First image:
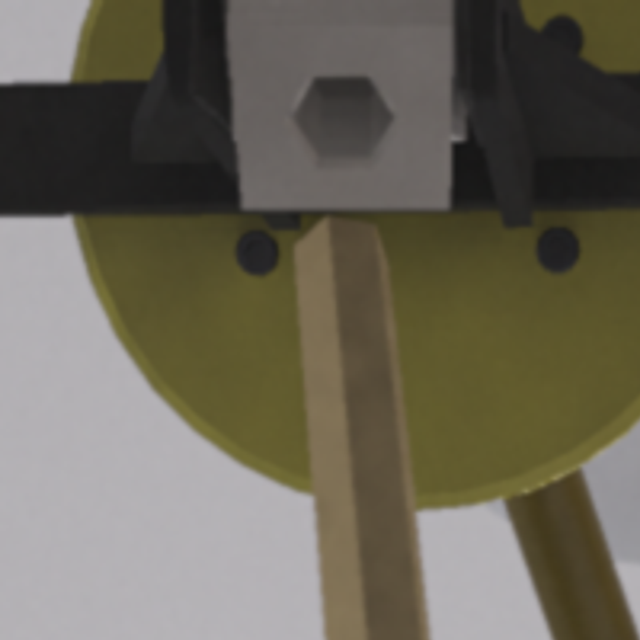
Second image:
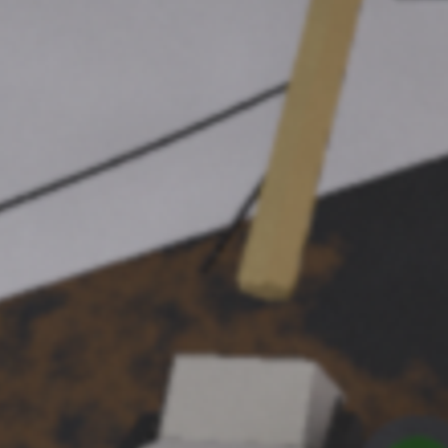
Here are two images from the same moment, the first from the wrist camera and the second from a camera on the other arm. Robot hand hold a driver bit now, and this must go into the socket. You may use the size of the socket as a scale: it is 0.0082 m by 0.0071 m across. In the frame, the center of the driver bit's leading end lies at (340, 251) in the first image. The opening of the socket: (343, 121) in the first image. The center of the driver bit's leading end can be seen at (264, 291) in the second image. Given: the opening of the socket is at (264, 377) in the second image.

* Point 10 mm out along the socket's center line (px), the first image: (340, 197)
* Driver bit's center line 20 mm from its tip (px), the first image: (357, 428)
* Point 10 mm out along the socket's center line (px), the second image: (276, 303)
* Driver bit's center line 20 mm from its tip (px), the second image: (299, 150)
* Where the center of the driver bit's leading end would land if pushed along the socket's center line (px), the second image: (251, 365)
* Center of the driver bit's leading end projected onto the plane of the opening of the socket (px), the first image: (343, 176)
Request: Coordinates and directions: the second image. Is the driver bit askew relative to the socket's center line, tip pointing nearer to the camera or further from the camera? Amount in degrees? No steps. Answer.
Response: 3.7 degrees further
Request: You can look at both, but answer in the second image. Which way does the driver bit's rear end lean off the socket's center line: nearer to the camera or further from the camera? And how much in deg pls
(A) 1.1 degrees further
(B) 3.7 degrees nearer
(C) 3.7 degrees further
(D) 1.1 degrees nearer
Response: B
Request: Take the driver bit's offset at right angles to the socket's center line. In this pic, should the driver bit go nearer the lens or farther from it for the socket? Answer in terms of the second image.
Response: Farther
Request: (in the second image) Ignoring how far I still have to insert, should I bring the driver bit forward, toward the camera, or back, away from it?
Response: I should bring it back.
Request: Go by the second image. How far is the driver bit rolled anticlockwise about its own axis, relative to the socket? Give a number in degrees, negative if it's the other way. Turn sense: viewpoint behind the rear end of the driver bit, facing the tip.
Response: -15.9
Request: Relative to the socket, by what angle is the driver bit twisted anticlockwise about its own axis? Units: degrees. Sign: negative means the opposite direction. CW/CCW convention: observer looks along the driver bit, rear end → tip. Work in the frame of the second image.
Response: -15.9
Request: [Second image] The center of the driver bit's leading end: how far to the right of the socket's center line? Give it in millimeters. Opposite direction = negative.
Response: -1.7
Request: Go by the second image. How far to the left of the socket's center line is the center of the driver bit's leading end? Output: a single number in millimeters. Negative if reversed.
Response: 1.7
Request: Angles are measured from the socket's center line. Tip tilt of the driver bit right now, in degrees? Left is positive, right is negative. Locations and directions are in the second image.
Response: +3.8°
